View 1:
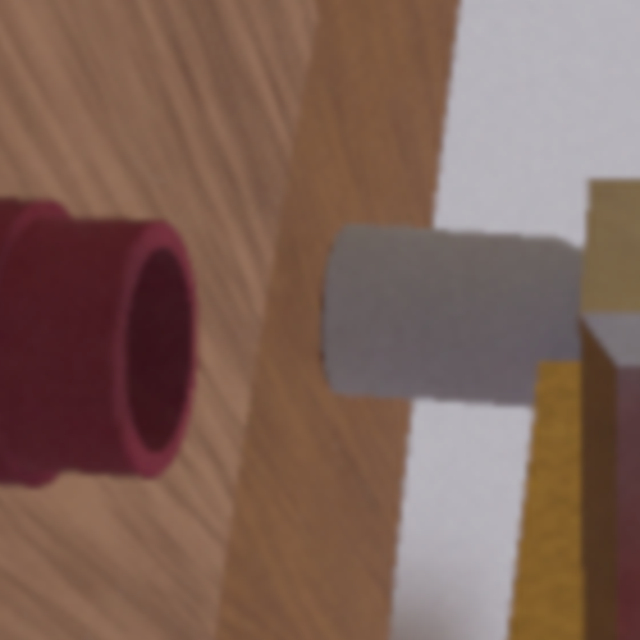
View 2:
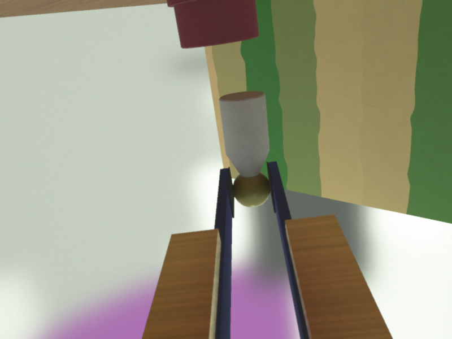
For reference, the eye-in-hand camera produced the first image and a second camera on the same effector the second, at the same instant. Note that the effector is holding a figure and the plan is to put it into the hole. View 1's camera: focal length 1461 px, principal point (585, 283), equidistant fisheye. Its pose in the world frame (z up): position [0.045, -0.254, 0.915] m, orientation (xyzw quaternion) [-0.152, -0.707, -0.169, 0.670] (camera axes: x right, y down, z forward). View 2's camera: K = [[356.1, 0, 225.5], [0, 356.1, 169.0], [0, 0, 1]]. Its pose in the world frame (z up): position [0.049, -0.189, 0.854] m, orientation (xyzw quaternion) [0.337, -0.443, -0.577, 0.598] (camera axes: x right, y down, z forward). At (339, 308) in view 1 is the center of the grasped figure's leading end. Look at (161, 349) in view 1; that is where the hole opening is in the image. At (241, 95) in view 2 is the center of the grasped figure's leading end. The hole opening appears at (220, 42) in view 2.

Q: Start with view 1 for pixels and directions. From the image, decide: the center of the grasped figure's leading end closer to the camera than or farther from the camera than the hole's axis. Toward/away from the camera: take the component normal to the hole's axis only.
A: closer
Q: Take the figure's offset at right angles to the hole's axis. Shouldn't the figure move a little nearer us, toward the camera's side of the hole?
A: No
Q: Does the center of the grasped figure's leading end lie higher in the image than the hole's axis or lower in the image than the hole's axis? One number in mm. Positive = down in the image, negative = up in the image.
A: -5.3
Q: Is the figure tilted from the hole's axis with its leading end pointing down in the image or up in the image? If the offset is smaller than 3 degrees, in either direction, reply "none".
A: none
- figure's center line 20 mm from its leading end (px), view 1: (524, 321)
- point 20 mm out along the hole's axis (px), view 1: (335, 357)
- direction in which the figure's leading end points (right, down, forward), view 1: [-1.00, -0.07, 0.06]
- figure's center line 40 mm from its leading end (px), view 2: (251, 188)
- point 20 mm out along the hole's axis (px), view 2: (227, 96)
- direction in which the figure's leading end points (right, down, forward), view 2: [-0.12, -0.93, -0.36]
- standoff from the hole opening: 20.5 mm
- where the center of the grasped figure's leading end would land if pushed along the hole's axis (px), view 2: (234, 39)
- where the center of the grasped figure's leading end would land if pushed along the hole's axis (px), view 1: (158, 301)
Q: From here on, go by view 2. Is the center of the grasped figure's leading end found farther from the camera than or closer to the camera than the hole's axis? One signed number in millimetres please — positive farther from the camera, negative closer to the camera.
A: 0.8
